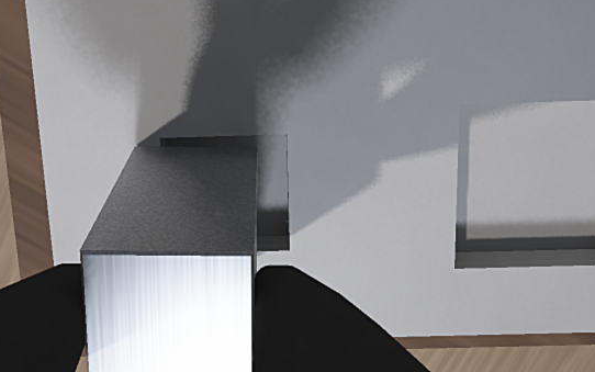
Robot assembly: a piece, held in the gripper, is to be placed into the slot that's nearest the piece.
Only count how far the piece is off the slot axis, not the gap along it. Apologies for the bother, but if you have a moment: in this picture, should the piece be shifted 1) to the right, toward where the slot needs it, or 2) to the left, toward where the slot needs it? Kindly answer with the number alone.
1
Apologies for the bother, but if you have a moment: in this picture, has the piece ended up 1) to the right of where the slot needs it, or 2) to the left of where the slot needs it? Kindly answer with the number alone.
2
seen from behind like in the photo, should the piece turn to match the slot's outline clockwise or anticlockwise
anticlockwise
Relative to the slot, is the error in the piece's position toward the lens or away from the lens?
Away from the lens
